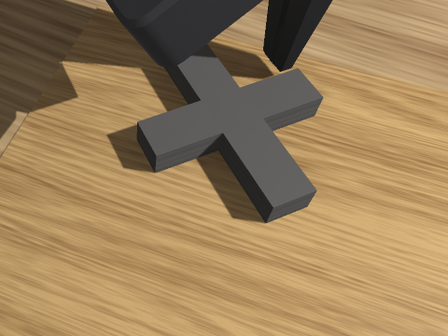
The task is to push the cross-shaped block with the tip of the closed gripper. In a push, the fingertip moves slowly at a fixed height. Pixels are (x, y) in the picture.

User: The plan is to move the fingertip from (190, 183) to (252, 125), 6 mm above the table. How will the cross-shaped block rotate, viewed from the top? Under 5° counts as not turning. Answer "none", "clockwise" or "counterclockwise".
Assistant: counterclockwise
